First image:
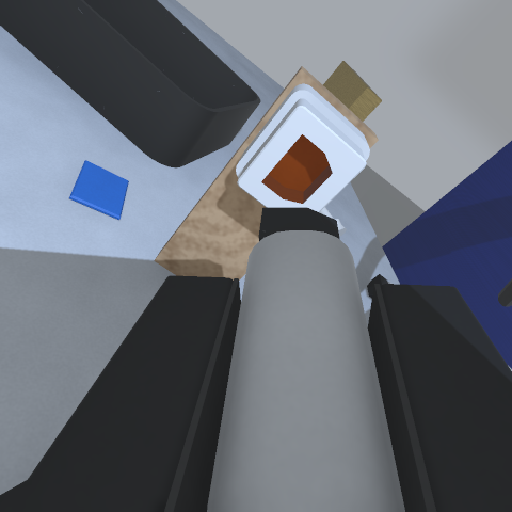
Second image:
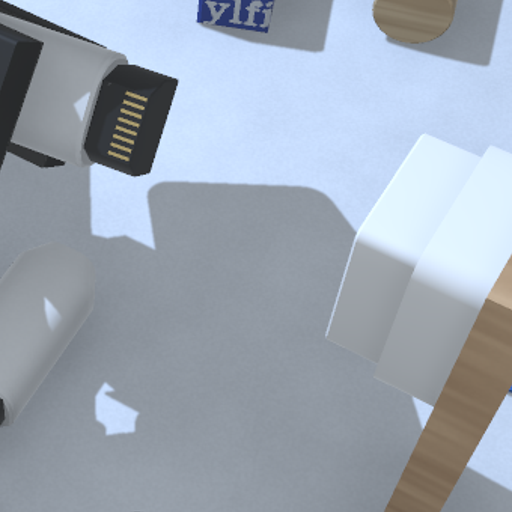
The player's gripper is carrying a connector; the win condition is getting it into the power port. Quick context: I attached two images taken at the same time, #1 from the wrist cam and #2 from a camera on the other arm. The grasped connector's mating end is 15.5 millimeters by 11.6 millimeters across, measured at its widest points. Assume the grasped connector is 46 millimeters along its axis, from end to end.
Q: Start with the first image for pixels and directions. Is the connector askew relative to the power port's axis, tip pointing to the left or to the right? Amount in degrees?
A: left, 2.5 degrees

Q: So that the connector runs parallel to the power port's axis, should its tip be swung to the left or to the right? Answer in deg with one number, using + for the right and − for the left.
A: +2.5

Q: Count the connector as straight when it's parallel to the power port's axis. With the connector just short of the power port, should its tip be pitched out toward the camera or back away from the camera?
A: Back away from the camera

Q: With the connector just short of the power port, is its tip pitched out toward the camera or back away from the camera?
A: Out toward the camera

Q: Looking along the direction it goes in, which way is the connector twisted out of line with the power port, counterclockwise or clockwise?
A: It's twisted 40.3° counterclockwise out of line.

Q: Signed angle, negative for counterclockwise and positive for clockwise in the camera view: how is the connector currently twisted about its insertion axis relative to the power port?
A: -40.3°

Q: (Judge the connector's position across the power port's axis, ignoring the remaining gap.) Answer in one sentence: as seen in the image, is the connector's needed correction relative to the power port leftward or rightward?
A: Its needed correction is leftward.

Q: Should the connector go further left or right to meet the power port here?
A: left

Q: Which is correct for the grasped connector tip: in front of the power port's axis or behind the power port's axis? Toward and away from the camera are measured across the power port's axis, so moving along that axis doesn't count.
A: in front
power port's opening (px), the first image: (299, 174)
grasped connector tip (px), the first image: (299, 246)
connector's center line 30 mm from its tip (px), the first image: (301, 417)
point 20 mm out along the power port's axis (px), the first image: (296, 208)
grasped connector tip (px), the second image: (153, 129)
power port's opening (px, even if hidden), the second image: (372, 238)
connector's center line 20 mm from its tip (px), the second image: (40, 89)
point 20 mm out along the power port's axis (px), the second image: (252, 183)
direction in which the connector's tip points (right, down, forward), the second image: [0.88, 0.38, -0.29]
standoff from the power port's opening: 38 mm
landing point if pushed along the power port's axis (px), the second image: (374, 230)
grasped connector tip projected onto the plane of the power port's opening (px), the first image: (303, 168)

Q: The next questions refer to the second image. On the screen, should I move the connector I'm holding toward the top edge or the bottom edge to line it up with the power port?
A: bottom

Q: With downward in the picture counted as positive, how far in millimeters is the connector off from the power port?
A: -1 mm
